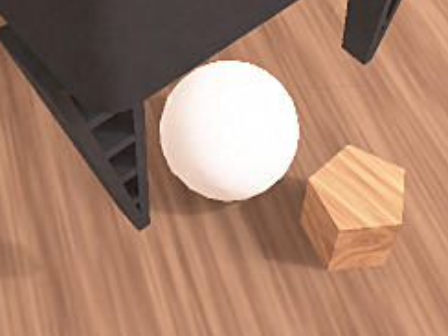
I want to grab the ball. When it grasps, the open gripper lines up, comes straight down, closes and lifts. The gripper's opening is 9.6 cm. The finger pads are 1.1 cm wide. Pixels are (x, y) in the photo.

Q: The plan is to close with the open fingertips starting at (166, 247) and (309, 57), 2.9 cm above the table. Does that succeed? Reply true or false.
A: true
